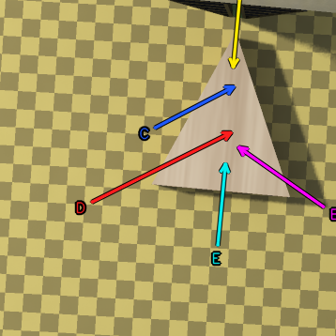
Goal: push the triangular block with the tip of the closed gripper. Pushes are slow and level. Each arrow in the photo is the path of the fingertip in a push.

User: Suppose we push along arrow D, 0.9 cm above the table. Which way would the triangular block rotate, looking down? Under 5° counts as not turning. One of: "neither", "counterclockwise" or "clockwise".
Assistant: counterclockwise
